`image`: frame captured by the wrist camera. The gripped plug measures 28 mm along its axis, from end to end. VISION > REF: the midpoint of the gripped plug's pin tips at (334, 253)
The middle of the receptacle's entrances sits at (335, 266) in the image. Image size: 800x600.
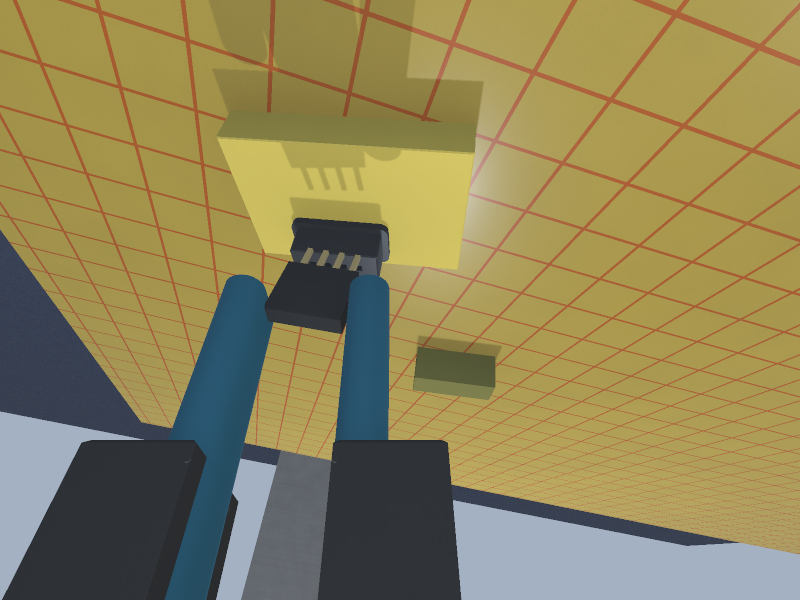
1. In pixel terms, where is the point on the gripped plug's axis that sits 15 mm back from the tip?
(318, 287)

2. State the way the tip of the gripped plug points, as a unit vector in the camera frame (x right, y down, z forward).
[0.21, -0.71, 0.68]

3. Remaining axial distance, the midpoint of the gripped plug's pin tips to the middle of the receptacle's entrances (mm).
2 mm

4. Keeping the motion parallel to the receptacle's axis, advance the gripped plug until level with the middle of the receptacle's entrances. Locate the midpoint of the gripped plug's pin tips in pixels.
(335, 248)

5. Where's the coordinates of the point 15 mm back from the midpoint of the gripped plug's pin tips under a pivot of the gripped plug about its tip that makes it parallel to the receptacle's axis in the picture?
(323, 293)

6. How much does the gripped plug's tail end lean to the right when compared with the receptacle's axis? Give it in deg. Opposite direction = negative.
-7

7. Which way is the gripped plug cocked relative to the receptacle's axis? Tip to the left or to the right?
Right

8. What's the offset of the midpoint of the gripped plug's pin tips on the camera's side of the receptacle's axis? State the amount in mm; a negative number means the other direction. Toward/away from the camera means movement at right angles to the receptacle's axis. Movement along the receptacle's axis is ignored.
9

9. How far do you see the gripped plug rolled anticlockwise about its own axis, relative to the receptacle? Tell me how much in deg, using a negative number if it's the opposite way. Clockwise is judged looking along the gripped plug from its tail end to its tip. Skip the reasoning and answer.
0

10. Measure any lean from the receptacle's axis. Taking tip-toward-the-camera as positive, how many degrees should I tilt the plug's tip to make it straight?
8 degrees

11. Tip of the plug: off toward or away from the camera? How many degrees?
Away, 8°
